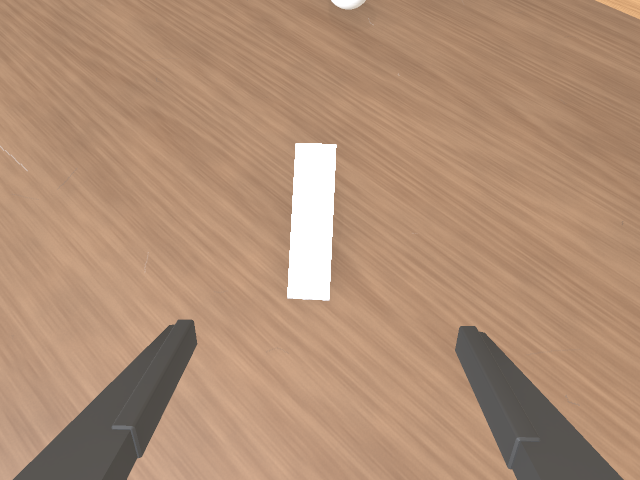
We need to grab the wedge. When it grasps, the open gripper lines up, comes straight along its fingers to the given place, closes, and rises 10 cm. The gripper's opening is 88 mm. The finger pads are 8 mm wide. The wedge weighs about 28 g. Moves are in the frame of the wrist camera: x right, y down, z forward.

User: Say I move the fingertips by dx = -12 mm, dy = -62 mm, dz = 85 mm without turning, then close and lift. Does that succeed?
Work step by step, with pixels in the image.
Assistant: Open fingertips: (223, 184) and (380, 187)
Their height above the table: 17 mm
Way in: clear.
The fingers overlap it by 12 mm from their tips.
Width at the pads: 22 mm
Once gripped, the pads press on it head-on.
Weight: about 28 g
Center of mass: (313, 208)
The pads can hold that.
Answer: Yes.

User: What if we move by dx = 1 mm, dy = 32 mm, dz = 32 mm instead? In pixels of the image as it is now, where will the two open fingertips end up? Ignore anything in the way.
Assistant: (223, 389) and (431, 395)

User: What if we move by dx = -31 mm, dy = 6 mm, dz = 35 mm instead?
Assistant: (150, 326) and (353, 330)

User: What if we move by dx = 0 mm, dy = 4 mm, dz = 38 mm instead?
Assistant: (224, 321) and (425, 325)

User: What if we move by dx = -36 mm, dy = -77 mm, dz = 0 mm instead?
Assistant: (91, 104) and (350, 107)

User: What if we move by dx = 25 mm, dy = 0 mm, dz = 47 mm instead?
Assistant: (283, 306) and (473, 311)

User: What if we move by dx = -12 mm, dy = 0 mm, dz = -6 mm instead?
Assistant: (152, 336) and (425, 343)

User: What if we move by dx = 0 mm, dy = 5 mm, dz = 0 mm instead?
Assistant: (196, 345) and (456, 352)
